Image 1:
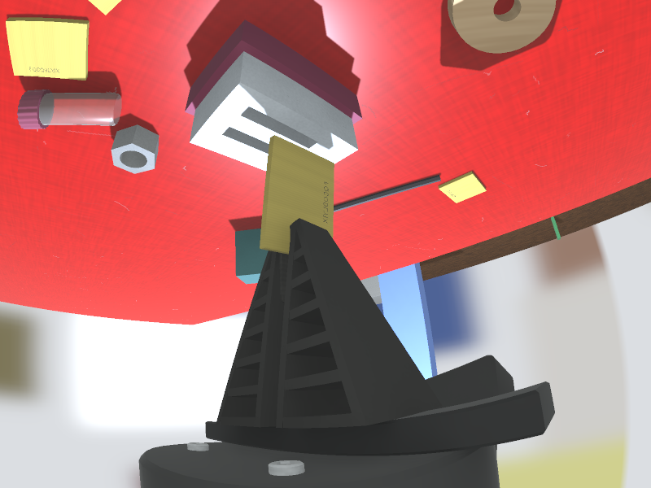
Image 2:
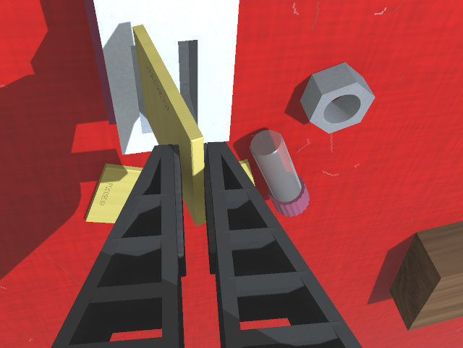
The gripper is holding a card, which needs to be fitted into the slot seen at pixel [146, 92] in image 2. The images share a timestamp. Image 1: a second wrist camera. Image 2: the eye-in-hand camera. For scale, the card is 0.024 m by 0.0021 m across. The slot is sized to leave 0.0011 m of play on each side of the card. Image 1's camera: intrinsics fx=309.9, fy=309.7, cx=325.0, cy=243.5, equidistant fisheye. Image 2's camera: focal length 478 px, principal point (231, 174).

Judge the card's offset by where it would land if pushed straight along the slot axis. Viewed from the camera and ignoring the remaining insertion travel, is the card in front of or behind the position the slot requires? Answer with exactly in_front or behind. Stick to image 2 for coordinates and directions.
in_front
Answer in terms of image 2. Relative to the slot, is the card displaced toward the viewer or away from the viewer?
Toward the viewer
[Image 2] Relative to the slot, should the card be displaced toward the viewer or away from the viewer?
Away from the viewer
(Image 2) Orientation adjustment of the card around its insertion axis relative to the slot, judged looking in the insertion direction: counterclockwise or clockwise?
clockwise
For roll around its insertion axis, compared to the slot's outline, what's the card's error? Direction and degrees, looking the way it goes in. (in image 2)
Counterclockwise 2°
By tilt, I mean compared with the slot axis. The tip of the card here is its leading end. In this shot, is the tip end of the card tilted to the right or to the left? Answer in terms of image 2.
It's tilted to the left.
